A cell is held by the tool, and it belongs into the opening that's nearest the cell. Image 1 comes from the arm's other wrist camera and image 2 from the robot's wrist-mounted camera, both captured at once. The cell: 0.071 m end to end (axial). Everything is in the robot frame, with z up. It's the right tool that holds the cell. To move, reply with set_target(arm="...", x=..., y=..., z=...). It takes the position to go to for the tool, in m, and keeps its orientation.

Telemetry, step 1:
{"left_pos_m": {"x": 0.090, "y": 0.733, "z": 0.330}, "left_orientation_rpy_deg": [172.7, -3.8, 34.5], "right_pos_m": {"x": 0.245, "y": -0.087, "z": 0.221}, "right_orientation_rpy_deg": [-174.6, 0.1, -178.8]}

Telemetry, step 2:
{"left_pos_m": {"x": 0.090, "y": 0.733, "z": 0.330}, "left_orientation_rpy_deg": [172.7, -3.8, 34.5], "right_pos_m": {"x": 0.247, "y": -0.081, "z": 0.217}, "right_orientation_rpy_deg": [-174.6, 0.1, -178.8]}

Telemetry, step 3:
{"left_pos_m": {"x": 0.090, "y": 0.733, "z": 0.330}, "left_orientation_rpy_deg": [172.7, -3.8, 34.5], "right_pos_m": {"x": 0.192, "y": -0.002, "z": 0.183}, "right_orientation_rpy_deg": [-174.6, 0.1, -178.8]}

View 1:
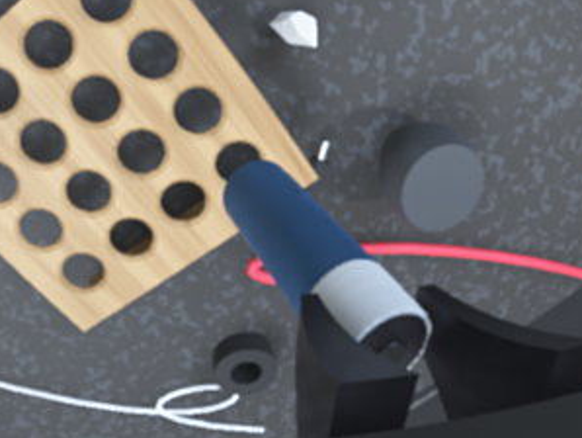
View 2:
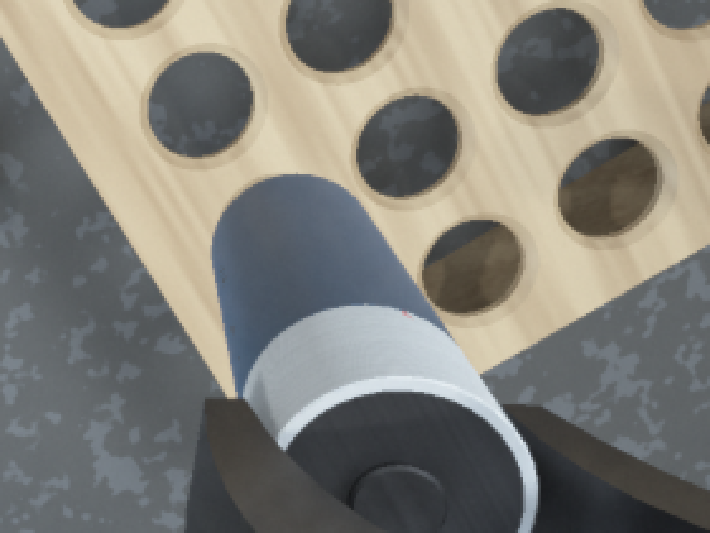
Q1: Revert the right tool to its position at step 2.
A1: set_target(arm="right", x=0.247, y=-0.081, z=0.217)
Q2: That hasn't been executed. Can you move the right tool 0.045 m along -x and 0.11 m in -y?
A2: set_target(arm="right", x=0.147, y=-0.112, z=0.183)
